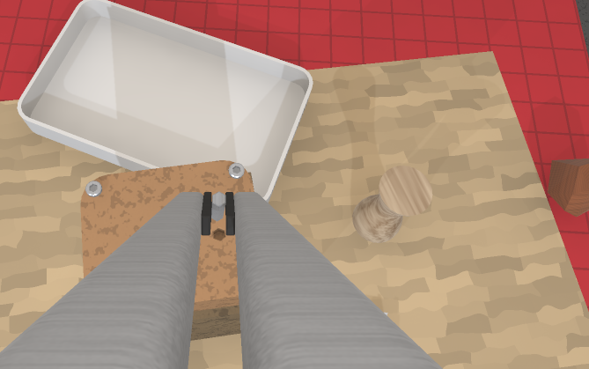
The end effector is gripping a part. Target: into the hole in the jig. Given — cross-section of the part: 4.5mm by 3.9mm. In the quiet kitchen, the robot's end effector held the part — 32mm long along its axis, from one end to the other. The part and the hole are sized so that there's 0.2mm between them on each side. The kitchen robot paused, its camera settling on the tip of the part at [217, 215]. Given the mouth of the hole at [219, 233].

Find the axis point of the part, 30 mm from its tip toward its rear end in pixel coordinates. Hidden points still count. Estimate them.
[219, 199]
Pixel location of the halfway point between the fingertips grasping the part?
[218, 200]
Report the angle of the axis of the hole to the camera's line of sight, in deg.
15°
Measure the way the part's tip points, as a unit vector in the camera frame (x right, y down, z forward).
[-0.03, 0.22, 0.97]
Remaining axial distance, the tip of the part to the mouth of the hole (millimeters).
Unclear from nearly end-on: about 12 to 33 mm. A side view would help.
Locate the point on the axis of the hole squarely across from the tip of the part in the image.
[219, 219]
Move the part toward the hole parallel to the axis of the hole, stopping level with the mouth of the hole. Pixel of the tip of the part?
[217, 229]
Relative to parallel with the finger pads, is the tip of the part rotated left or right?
Left
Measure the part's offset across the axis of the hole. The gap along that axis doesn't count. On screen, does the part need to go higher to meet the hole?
No
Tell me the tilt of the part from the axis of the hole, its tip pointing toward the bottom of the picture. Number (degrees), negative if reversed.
-9
